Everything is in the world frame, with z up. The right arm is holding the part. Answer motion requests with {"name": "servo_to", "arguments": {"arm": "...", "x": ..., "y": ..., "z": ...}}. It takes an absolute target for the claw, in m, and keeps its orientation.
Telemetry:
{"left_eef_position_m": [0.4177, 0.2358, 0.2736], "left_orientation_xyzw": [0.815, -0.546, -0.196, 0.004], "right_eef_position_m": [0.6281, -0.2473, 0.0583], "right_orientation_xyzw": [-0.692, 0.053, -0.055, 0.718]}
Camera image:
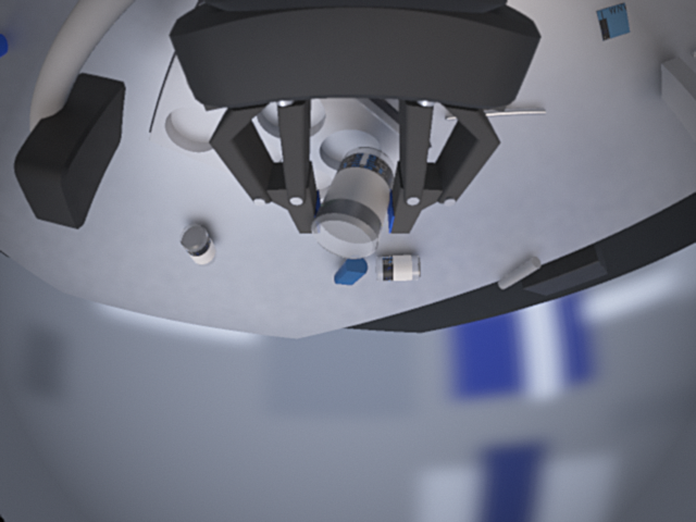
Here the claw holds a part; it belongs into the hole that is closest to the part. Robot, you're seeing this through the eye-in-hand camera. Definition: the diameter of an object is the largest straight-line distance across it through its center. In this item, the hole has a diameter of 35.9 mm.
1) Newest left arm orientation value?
[0.815, -0.546, -0.196, 0.004]
